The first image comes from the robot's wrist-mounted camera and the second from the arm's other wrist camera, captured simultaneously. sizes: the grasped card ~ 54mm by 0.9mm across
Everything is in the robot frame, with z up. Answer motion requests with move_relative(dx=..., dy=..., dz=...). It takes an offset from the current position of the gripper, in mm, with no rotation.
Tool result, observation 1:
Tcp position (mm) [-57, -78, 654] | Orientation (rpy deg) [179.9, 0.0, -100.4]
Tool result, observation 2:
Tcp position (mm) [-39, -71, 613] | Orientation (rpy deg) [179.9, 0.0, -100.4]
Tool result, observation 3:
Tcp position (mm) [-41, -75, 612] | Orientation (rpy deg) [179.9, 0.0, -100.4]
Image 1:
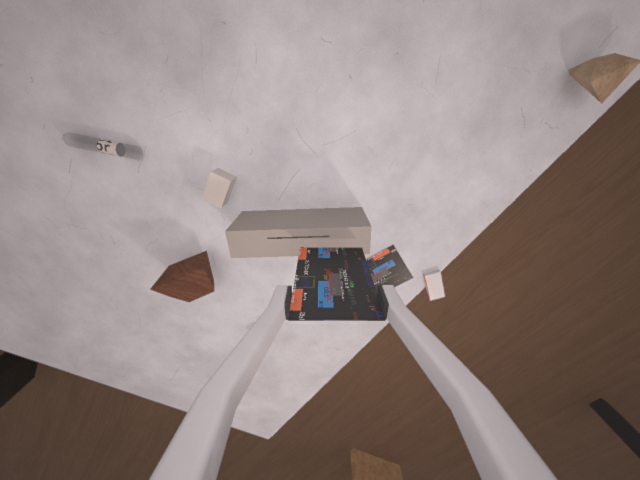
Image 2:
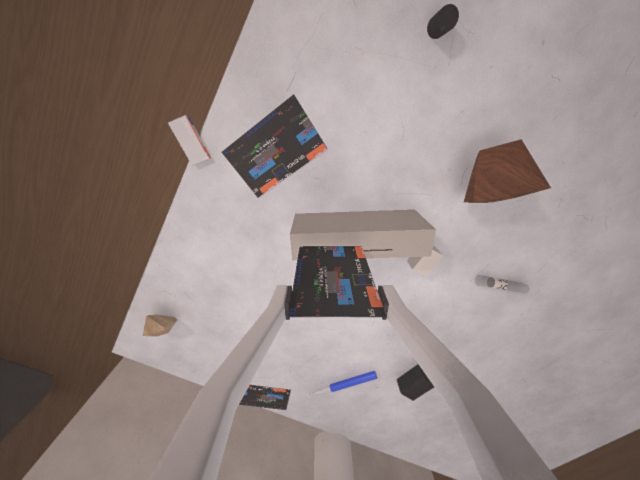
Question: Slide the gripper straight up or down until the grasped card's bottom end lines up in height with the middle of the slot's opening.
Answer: move_relative(dx=0, dy=0, dz=-6)
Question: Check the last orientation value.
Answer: [179.9, 0.0, -100.4]
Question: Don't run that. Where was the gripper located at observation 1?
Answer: [-57, -78, 654]
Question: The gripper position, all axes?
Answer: [-41, -75, 612]
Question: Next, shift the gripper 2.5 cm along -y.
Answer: move_relative(dx=0, dy=-25, dz=0)
